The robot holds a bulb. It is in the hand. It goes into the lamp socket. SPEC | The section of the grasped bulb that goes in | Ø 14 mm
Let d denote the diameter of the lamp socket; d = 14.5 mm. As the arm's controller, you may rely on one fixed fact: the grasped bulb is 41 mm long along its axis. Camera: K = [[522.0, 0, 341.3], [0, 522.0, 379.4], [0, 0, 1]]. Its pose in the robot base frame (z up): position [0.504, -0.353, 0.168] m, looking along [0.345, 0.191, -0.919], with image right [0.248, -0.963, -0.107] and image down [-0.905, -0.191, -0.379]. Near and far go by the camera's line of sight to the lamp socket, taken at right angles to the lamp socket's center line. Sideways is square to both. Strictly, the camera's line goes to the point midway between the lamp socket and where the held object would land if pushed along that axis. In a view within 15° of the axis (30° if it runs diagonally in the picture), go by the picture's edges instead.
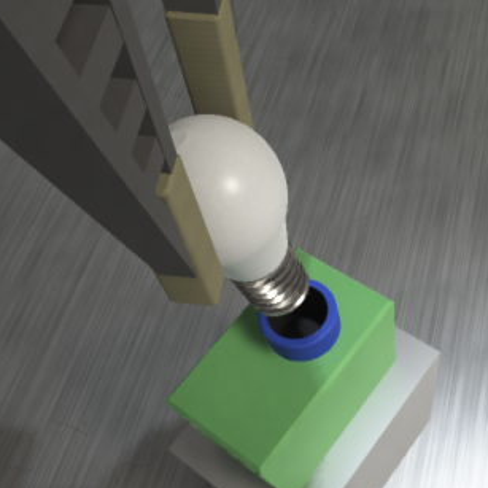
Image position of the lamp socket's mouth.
[297, 311]
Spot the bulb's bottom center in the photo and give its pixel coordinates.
[280, 289]
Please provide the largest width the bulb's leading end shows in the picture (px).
62 px
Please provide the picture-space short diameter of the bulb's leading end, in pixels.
49 px
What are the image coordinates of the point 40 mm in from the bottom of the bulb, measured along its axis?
[179, 143]
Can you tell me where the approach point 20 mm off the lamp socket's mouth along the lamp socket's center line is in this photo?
[278, 260]
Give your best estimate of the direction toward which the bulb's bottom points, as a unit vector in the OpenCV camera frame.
[0.26, 0.38, 0.89]
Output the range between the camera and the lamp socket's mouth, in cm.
12.2 cm
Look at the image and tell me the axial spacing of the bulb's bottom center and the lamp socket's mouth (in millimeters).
9.4 mm
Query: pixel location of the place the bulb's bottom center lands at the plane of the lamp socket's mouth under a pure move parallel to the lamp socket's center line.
[288, 311]
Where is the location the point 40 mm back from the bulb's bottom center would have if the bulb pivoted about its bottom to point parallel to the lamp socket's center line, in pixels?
[220, 140]
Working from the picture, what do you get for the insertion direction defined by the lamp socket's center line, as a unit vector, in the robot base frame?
[0.00, 0.00, -1.00]
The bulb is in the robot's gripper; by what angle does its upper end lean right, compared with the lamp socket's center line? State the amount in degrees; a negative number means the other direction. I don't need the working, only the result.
-8
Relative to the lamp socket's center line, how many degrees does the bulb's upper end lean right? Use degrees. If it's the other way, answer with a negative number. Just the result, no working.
-8
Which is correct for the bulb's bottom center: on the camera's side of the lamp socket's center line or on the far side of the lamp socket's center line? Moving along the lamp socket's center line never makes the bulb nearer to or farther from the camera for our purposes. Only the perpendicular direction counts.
Far side
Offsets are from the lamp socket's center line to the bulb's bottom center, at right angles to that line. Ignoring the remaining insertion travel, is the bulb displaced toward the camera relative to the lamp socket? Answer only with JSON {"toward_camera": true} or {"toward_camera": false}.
{"toward_camera": false}
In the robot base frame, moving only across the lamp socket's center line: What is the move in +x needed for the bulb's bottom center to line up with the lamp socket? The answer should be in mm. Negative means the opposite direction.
0.4
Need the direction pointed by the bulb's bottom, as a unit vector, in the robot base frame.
[0.03, -0.16, -0.99]
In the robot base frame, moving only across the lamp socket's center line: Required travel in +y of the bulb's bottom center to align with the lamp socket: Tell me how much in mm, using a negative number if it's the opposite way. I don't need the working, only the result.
-1.9
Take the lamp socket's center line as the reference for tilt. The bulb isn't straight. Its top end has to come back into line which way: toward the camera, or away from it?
toward
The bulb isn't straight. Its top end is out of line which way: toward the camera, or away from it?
away
